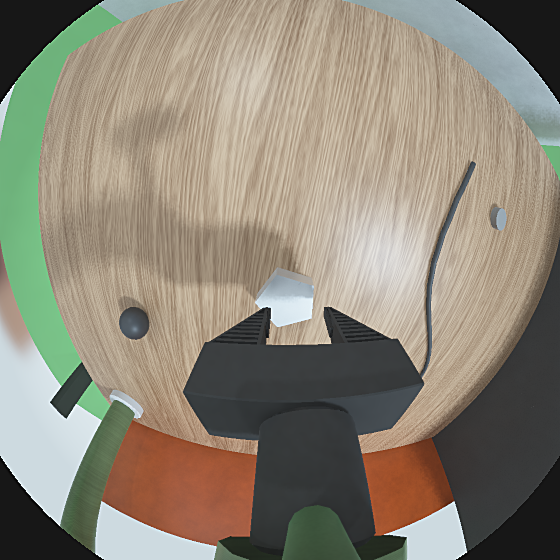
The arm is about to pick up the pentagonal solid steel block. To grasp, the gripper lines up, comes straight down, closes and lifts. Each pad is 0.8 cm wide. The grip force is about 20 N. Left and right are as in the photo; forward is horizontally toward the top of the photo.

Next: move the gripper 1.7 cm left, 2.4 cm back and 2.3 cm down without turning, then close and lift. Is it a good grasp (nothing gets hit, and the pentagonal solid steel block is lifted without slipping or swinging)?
No

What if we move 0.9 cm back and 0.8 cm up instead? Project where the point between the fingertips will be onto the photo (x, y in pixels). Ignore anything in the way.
(297, 326)

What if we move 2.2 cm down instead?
(296, 298)
